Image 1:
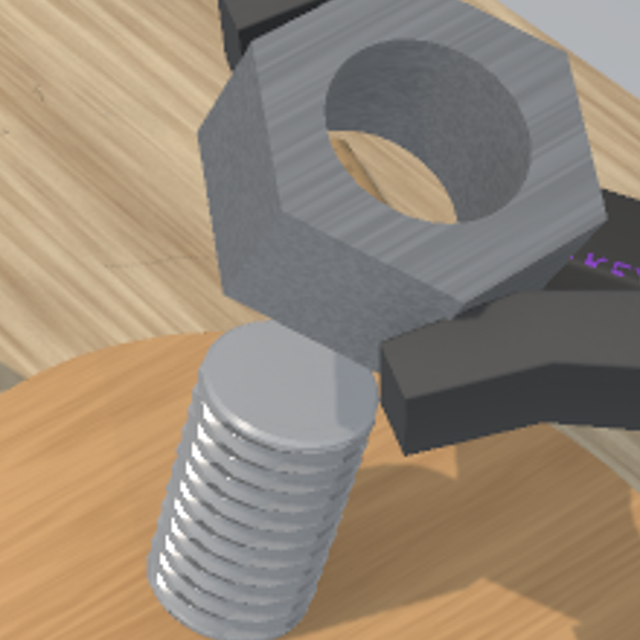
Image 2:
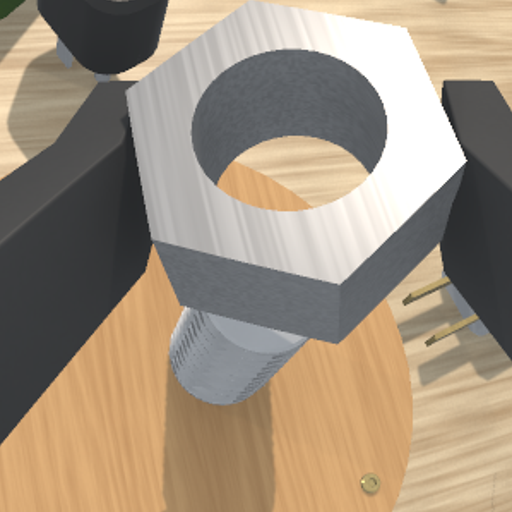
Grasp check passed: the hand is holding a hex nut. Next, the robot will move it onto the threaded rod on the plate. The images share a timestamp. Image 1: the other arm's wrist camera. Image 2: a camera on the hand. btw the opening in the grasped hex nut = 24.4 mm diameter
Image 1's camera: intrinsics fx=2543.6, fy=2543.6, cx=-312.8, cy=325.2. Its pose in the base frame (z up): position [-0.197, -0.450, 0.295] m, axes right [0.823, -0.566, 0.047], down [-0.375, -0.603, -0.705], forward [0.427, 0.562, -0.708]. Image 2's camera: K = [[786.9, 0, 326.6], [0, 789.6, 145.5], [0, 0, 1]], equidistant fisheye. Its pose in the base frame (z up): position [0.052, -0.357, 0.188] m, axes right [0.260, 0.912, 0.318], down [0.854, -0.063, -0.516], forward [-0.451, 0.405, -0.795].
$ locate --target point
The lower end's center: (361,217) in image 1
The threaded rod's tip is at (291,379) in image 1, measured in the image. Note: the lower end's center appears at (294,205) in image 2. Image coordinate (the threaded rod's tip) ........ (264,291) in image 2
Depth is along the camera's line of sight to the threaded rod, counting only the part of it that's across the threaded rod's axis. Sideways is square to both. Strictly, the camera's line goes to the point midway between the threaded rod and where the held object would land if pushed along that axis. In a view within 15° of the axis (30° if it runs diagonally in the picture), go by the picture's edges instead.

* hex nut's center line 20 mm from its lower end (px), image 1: (426,131)
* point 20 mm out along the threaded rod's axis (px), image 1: (325,269)
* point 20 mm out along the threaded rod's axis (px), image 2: (296,246)
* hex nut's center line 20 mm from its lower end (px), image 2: (289,126)
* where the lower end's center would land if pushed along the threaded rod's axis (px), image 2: (243,286)
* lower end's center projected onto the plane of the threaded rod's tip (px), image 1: (303,400)
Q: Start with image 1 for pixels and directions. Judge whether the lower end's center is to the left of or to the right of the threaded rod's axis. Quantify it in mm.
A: right, 2 mm
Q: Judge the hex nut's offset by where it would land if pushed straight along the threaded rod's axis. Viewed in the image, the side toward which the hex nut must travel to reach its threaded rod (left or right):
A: Left
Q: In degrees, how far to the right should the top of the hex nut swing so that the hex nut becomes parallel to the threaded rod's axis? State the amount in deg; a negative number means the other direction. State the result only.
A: -11
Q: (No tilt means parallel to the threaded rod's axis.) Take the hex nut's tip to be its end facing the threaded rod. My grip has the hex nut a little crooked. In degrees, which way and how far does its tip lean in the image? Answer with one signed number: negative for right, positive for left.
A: 11°
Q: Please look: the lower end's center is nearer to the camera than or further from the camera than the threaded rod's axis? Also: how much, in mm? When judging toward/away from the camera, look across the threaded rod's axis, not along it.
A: nearer, 3 mm
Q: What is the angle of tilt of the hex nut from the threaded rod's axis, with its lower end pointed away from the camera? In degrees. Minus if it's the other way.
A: 15
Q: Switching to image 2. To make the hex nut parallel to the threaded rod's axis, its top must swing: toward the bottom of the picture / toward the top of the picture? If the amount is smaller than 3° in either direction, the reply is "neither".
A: neither
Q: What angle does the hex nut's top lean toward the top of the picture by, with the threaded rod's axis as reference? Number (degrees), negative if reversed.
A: 1
